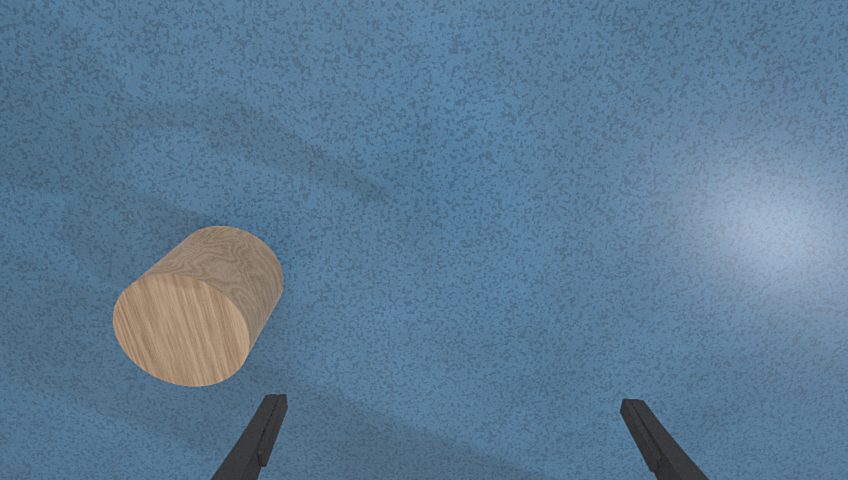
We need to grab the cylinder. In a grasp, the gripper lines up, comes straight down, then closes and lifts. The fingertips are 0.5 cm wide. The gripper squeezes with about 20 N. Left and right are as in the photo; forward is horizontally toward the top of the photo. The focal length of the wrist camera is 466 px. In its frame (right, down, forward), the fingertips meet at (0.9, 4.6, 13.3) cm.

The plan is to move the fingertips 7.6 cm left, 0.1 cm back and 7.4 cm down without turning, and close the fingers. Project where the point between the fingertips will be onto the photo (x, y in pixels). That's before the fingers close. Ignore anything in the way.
(268, 280)

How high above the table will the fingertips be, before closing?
1.0 cm

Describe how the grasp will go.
It's held firmly, and lifts cleanly.

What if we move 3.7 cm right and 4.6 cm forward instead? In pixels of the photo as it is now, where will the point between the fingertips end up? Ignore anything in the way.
(610, 255)

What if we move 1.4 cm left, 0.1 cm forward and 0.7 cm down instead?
(407, 381)
